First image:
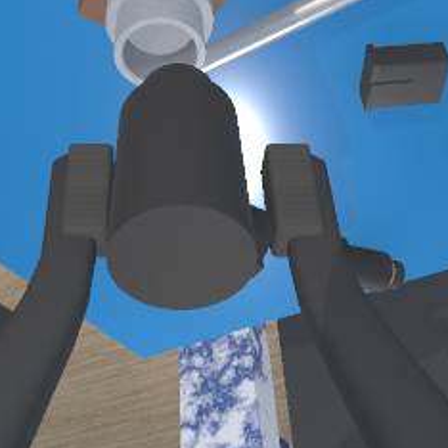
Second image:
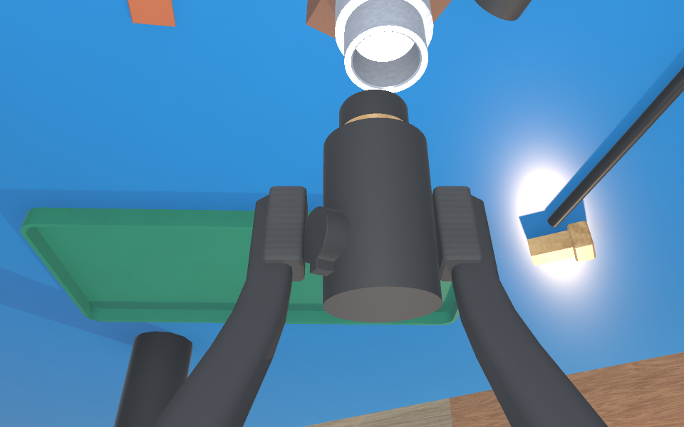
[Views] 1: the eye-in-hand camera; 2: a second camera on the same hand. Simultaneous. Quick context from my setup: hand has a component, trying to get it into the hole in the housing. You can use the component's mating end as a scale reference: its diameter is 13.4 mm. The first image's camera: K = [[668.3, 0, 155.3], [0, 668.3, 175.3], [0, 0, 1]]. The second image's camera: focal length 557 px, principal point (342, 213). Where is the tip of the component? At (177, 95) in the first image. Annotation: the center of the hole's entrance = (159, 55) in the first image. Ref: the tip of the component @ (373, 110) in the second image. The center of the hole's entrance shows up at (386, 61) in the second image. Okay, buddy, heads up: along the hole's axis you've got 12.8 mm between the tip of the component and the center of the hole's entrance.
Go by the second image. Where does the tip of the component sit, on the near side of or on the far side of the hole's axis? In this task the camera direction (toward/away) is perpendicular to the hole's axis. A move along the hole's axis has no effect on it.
Far side
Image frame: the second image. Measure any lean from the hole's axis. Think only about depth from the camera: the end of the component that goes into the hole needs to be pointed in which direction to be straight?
Away from the camera
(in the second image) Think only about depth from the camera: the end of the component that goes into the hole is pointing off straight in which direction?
Toward the camera
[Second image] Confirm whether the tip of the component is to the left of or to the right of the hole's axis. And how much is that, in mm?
3.2 mm left
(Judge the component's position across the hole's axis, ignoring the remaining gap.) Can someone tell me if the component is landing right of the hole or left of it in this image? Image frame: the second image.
It's landing left of it.
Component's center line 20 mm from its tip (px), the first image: (179, 166)
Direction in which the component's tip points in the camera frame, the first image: [0.01, -0.63, 0.77]
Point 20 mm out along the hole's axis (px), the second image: (391, 130)
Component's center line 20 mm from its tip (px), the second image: (377, 201)
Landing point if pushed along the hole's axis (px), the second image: (371, 68)
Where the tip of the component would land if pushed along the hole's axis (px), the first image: (175, 48)
